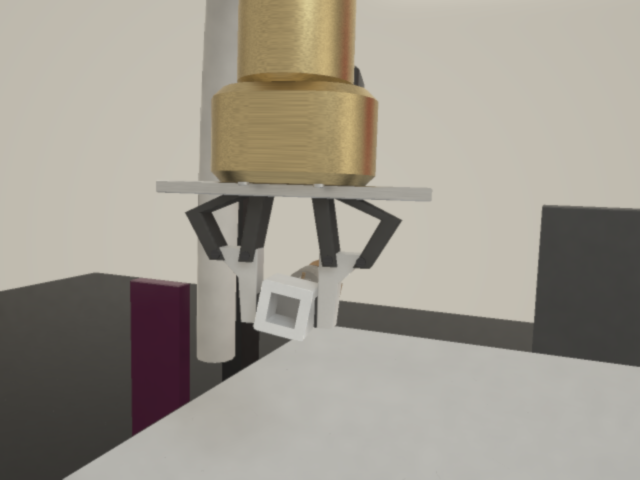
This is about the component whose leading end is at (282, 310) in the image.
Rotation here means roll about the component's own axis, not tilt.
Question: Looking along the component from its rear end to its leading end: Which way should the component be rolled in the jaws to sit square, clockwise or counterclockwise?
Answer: Clockwise

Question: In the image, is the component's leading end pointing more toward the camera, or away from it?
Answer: Toward

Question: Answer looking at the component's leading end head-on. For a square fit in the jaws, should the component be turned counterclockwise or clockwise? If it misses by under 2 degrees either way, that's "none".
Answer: Counterclockwise

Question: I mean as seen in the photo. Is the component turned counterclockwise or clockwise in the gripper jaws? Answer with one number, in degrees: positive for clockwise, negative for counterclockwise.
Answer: 10.3

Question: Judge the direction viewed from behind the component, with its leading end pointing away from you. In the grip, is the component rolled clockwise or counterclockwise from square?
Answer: Counterclockwise
